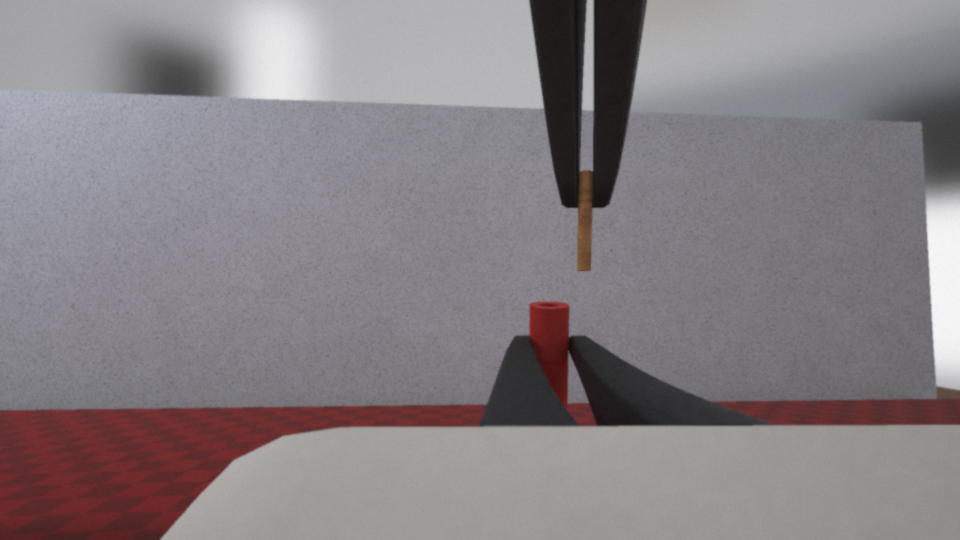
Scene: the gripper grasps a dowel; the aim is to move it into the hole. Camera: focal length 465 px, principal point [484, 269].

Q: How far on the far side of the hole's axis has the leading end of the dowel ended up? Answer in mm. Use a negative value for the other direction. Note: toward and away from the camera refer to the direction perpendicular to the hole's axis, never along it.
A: 18

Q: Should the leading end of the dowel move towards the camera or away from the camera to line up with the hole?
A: towards
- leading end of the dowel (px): [583, 270]

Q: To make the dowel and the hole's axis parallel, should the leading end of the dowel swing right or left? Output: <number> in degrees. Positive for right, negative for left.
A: 0.3
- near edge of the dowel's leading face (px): [584, 271]
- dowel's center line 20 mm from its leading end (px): [585, 215]
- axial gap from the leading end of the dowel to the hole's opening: 9 mm
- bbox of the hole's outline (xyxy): [539, 303, 558, 306]
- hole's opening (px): [549, 304]

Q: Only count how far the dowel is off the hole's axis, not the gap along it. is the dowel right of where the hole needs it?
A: yes
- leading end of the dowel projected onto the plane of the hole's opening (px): [583, 296]
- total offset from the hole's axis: 21 mm
